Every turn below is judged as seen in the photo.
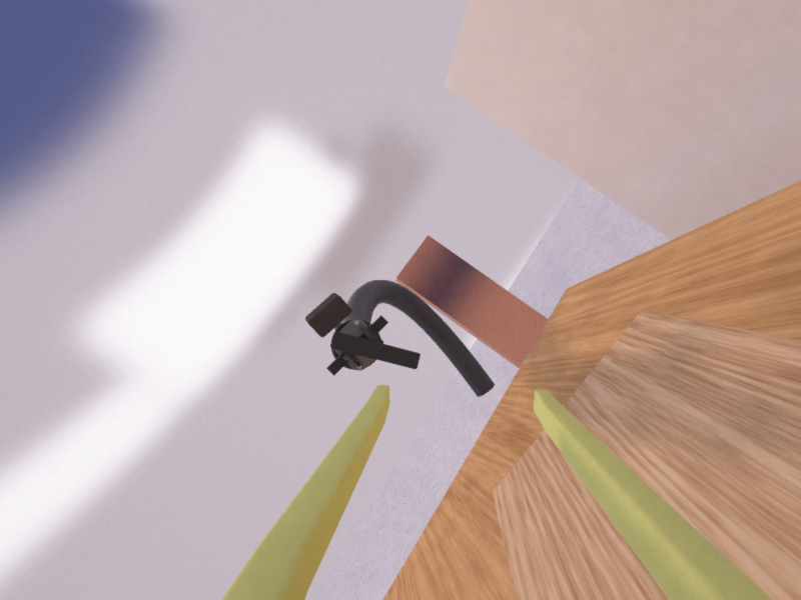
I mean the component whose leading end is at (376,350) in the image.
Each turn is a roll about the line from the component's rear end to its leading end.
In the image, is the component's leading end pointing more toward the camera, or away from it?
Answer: Toward
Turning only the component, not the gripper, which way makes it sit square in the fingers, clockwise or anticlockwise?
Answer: Clockwise
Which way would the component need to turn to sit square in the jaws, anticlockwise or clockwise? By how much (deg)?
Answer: Clockwise, 31°
